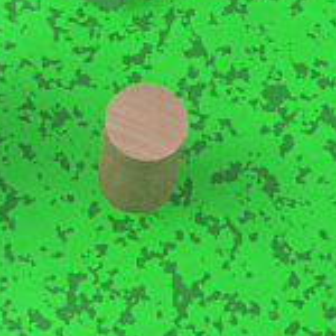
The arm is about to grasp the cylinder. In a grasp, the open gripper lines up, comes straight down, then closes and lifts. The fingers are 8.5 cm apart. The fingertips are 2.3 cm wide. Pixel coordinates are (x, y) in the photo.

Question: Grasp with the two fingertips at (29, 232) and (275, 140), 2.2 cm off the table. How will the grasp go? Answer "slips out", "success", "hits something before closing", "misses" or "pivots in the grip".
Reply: success
